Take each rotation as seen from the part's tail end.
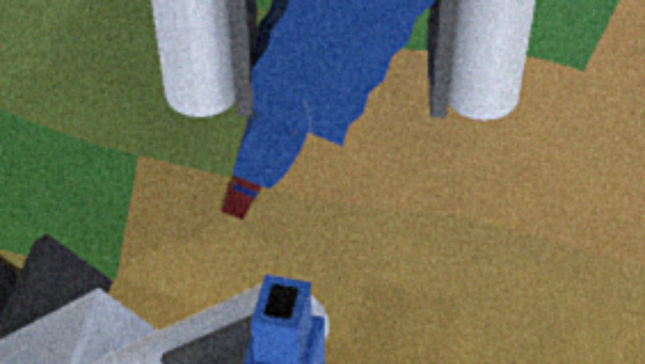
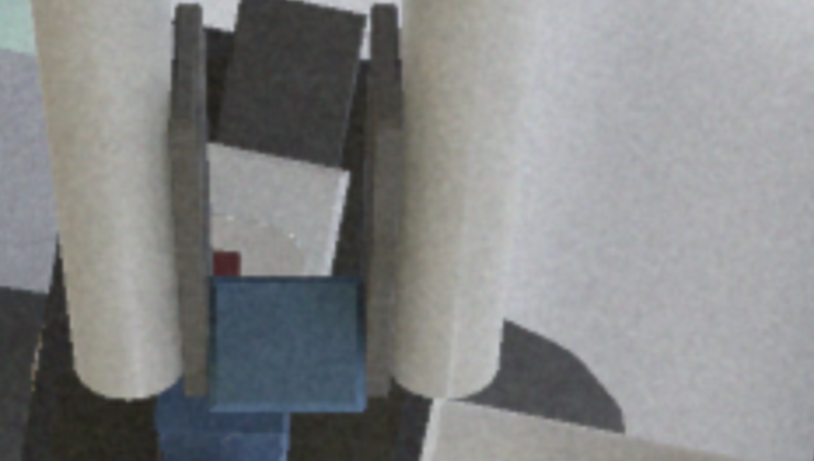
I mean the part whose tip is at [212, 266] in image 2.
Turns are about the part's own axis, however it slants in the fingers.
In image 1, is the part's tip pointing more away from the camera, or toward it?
Away

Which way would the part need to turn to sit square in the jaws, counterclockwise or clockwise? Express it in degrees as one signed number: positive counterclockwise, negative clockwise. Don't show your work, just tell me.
10

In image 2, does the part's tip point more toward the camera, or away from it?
Toward
